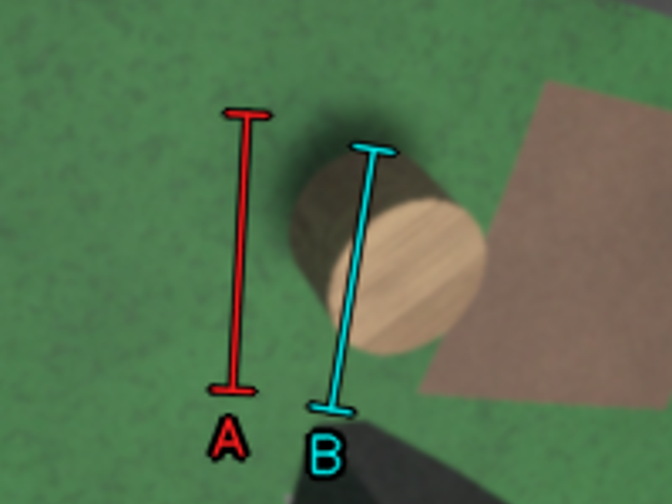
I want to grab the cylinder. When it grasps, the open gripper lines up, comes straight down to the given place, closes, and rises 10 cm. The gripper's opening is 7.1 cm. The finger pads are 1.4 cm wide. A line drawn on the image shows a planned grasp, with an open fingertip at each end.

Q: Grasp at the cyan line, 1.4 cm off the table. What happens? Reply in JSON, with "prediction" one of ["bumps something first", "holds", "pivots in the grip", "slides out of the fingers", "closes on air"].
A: {"prediction": "holds"}
